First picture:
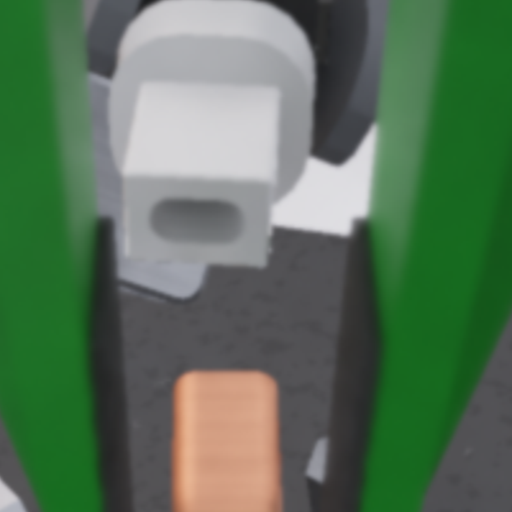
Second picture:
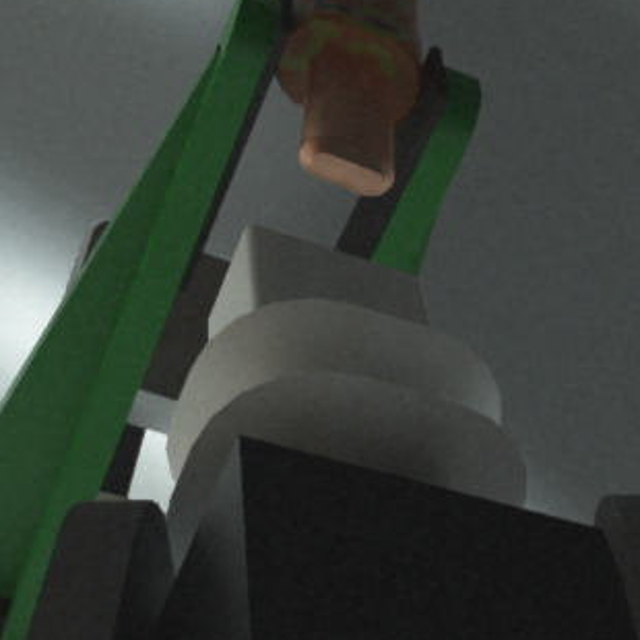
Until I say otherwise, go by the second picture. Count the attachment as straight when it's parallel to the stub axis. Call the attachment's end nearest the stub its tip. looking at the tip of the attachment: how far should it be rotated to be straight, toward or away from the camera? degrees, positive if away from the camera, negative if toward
-5°

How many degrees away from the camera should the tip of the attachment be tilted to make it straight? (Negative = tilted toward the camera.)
-5°

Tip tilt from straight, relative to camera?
5° away from the camera.

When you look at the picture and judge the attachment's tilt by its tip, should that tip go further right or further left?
The tip should go further right.

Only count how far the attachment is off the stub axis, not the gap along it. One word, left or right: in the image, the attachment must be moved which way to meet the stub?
right

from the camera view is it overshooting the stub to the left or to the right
to the left

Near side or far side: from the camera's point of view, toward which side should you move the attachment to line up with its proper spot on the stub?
Far side

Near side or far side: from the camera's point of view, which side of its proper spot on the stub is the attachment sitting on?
Near side

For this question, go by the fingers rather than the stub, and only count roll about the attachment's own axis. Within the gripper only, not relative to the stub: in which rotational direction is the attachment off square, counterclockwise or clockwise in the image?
Clockwise

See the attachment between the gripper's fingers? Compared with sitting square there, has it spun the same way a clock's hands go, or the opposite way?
It has spun the same way as a clock's hands, by 24°.
